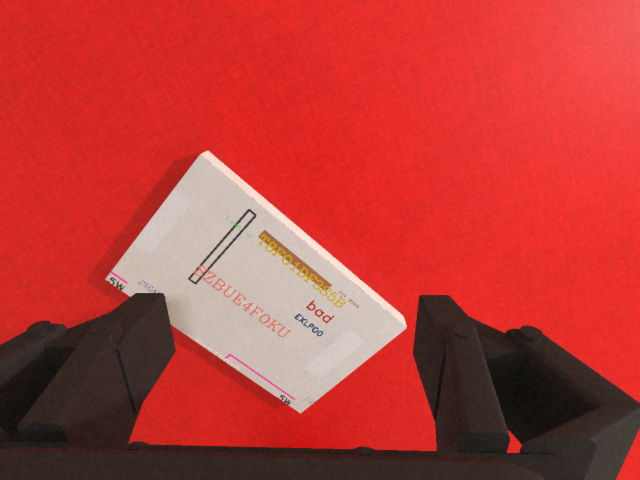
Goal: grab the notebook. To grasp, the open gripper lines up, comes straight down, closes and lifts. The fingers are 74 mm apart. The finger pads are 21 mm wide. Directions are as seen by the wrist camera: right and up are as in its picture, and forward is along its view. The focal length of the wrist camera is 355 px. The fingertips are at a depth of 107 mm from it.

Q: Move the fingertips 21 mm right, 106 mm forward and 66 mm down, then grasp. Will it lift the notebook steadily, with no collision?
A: No

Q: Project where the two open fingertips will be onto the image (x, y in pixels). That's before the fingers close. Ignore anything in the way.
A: (279, 390) and (403, 393)

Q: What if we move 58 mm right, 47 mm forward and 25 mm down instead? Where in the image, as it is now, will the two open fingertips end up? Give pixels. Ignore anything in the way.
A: (347, 355) and (519, 357)

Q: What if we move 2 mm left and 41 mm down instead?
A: (163, 456) and (409, 462)

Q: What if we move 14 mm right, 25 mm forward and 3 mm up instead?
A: (236, 300) and (436, 302)

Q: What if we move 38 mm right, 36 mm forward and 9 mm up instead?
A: (301, 280) and (486, 281)
